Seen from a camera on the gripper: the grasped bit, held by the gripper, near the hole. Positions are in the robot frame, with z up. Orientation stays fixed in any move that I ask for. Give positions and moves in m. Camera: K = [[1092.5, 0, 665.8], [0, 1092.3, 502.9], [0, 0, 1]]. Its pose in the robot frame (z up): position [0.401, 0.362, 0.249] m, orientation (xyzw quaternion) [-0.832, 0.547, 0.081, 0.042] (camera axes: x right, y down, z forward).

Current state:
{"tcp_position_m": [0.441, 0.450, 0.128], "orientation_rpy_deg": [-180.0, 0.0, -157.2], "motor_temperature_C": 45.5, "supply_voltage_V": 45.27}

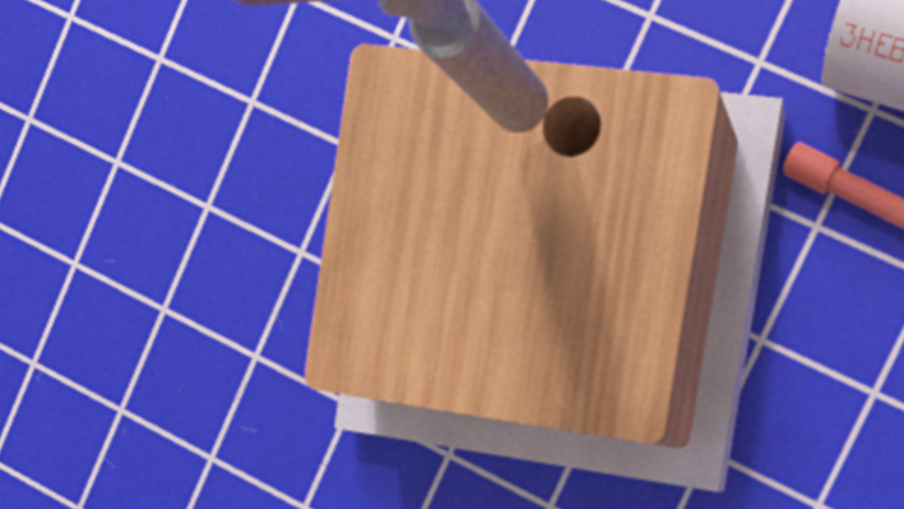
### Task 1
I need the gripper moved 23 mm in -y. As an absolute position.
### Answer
[0.441, 0.427, 0.128]
